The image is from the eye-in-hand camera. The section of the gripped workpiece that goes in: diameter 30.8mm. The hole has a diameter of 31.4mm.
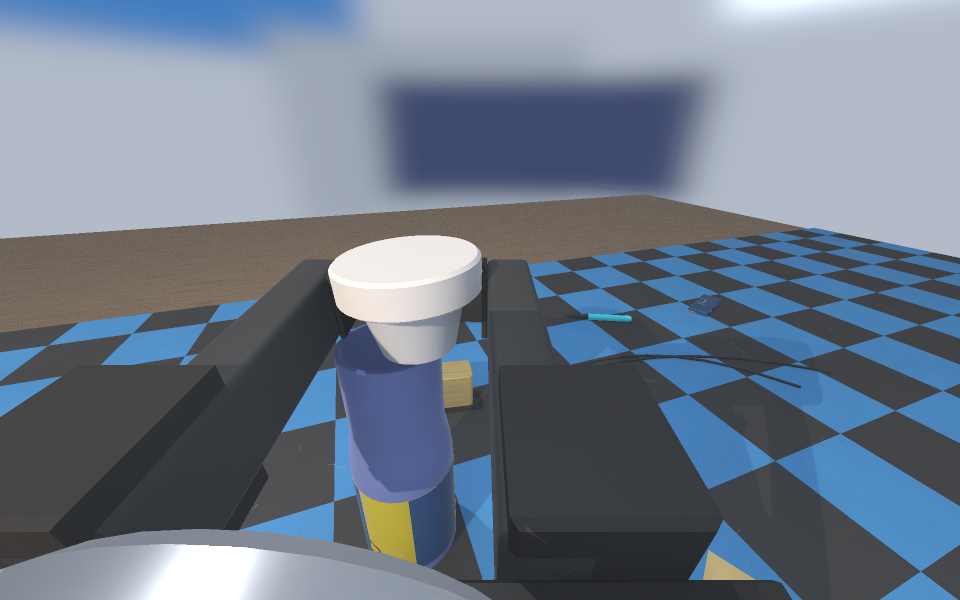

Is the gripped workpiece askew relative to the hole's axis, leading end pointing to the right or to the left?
Right
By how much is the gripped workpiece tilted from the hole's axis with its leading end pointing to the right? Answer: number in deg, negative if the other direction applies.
2.8
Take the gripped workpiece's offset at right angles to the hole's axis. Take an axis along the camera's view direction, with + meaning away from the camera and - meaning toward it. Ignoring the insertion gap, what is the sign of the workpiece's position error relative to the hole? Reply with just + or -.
-
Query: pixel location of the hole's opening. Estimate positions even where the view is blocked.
(388, 342)
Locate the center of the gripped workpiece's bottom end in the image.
(419, 342)
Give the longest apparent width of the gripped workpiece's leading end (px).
75
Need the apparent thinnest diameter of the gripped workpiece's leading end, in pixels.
39
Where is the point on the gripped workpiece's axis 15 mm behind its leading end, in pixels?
(413, 300)
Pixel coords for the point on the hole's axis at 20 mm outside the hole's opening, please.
(381, 287)
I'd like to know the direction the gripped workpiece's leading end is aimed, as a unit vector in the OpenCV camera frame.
[0.05, 0.90, 0.44]
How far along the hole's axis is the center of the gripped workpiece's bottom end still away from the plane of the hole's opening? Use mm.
2 mm
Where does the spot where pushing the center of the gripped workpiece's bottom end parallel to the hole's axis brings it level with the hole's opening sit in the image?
(419, 347)
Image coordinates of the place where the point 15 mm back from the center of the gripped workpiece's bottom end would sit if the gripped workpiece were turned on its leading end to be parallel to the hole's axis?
(415, 300)
